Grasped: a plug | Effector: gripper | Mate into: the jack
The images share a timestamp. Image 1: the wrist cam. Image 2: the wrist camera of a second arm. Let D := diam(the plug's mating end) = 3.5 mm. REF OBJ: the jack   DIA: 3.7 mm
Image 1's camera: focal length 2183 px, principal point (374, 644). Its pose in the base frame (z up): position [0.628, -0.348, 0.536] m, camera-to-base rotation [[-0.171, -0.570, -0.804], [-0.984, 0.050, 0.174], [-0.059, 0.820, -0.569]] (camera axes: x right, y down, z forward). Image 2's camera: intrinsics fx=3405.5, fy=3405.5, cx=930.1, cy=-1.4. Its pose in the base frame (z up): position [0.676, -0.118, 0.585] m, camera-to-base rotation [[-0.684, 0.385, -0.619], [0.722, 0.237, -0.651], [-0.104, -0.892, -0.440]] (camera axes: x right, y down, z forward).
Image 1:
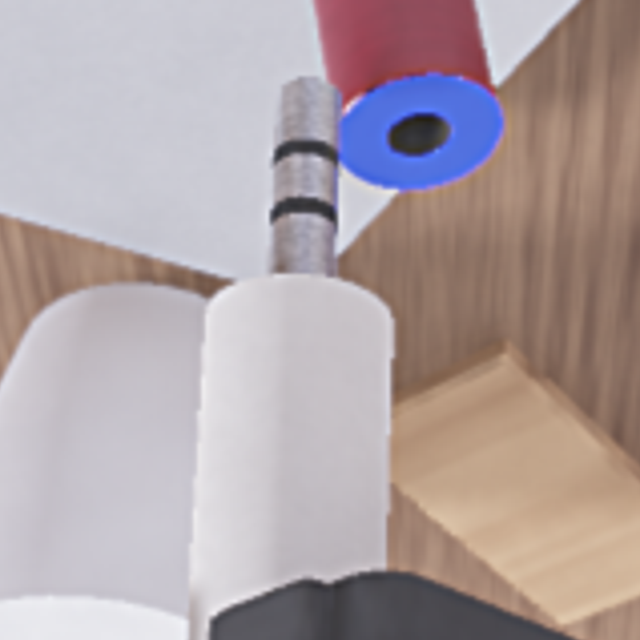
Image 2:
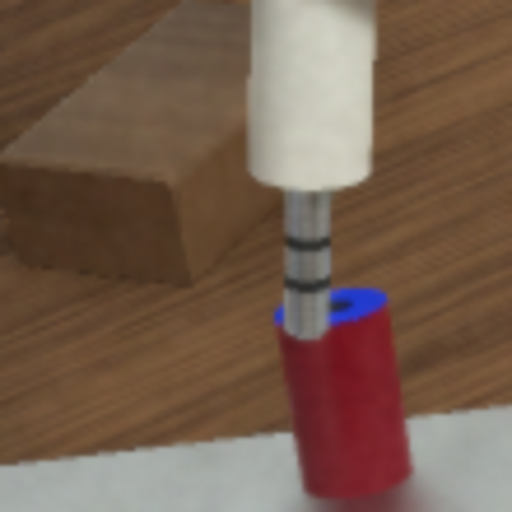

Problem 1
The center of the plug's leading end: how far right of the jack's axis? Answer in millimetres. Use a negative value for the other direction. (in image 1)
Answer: -5.4
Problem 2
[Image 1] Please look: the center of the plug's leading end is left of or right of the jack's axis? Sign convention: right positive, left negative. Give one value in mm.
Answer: -5.4
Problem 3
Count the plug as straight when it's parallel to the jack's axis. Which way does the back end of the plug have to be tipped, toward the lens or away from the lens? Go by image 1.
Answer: Toward the lens
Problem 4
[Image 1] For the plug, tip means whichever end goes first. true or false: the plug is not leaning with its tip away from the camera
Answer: true
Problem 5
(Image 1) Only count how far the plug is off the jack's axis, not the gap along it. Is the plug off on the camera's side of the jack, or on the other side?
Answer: the camera's side
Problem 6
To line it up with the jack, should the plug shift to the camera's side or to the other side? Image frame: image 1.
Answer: the other side
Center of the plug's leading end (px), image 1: (309, 89)
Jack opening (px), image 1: (418, 134)
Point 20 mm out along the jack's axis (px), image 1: (476, 436)
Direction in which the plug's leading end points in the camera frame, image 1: [0.03, -0.93, 0.36]
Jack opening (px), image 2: (330, 307)
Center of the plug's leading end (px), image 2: (306, 333)
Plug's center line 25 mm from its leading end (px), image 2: (312, 36)
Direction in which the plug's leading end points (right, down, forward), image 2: [-0.07, 0.96, 0.28]
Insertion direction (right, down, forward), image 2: [0.11, 0.97, 0.22]
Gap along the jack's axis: 0.4 mm
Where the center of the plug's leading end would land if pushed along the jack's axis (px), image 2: (307, 338)
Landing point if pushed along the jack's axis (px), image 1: (308, 84)
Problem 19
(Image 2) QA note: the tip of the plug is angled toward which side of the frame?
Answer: Left
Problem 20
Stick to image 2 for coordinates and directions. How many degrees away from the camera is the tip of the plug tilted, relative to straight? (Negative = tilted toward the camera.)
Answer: 6°
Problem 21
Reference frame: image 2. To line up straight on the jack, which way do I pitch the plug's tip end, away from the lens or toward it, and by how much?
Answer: Toward the lens, 6°
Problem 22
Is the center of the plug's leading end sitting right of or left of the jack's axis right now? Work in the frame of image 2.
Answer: Left
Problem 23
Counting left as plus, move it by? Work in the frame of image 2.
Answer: -2.3 mm
